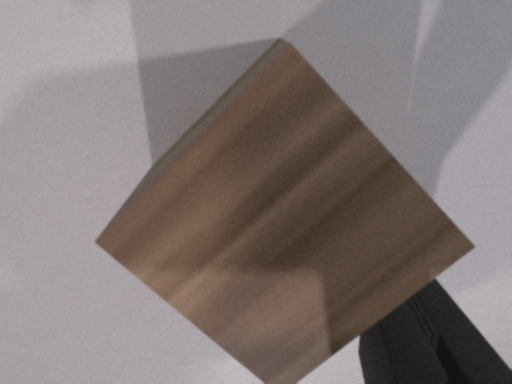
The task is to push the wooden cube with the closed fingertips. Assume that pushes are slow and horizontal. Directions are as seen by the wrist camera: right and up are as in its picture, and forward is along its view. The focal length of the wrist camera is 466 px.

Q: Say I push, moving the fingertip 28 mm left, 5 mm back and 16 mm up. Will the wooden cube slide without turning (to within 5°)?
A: No

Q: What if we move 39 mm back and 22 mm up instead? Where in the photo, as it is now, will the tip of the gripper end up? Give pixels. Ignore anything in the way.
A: [480, 230]

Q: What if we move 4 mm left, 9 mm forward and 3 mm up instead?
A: [365, 294]

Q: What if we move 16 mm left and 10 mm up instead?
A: [321, 272]
